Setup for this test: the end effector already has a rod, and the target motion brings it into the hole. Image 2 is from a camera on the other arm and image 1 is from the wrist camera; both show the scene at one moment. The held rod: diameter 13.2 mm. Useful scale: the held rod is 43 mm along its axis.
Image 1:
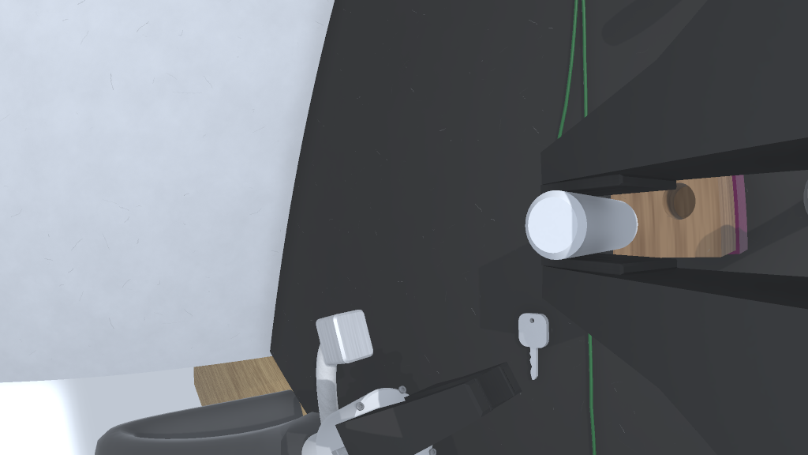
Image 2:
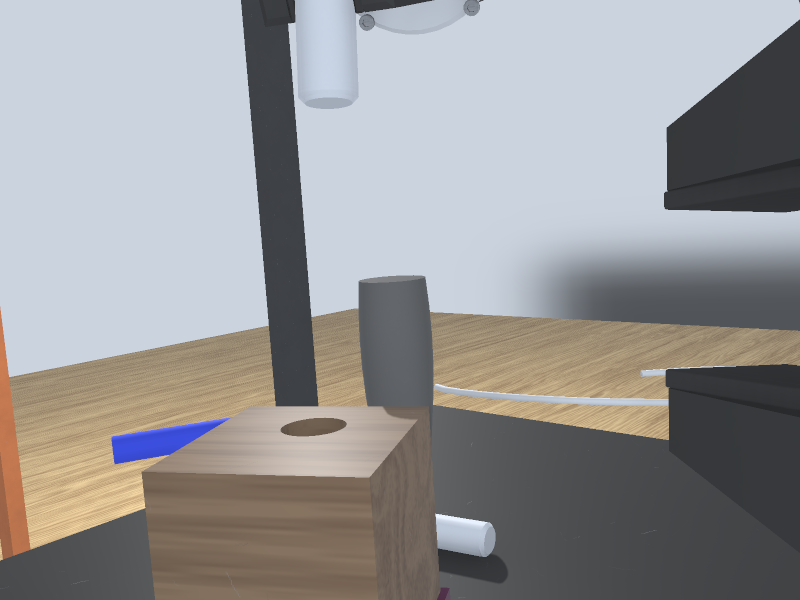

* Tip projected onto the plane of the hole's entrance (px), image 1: (681, 223)
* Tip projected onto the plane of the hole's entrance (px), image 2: (352, 426)
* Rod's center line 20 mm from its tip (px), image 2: (325, 12)
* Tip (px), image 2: (328, 103)
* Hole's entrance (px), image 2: (313, 426)
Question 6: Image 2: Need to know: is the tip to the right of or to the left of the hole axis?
Right
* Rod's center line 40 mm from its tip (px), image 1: (557, 225)
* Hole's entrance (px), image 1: (678, 201)
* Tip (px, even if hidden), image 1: (616, 224)
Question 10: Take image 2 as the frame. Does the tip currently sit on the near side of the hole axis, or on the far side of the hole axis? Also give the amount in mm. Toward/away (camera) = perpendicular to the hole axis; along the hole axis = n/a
Near side, 2 mm
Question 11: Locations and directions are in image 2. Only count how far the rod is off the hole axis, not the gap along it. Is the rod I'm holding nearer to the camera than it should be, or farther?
It's nearer than it should be.
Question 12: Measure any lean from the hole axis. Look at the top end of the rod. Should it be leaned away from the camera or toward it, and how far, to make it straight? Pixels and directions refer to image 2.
Toward the camera, 6.2 degrees
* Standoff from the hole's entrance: 73 mm
